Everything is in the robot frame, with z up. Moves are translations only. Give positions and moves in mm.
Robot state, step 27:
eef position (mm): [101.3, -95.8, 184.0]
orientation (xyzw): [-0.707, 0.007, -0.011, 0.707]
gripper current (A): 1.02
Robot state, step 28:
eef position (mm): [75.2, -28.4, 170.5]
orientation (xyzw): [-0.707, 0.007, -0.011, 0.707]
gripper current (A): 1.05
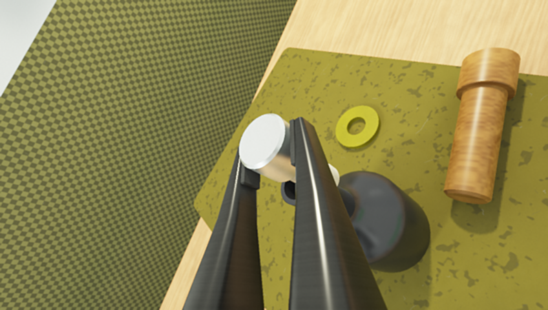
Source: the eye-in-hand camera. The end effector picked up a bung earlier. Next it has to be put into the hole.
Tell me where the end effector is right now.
[75.2, -28.4, 170.5]
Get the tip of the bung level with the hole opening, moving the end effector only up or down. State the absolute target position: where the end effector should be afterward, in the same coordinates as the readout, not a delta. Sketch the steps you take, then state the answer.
Now at [75.2, -28.4, 170.5]
Move by [0.0, 0.0, -3.9]
x: 75.2 + 0.0 = 75.2
y: -28.4 + 0.0 = -28.4
z: 170.5 - 3.9 = 166.6
Answer: [75.2, -28.4, 166.6]
